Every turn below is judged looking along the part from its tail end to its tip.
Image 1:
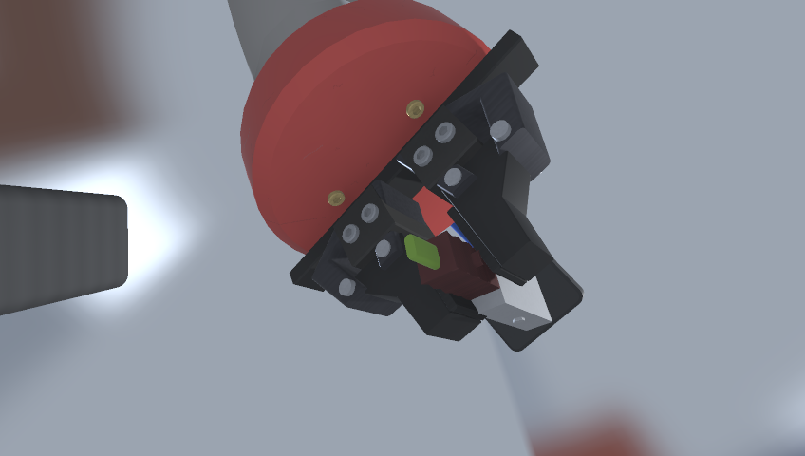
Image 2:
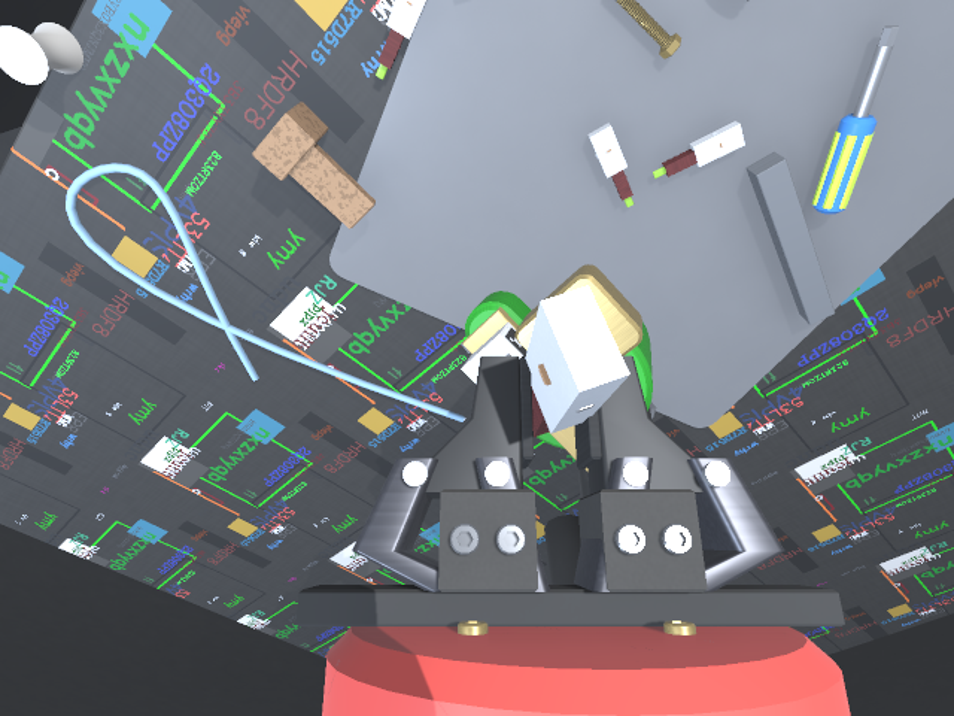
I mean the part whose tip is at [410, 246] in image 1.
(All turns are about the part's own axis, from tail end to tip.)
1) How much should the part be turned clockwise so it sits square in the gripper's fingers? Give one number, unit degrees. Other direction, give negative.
19.5
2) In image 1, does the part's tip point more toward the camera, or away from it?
Toward
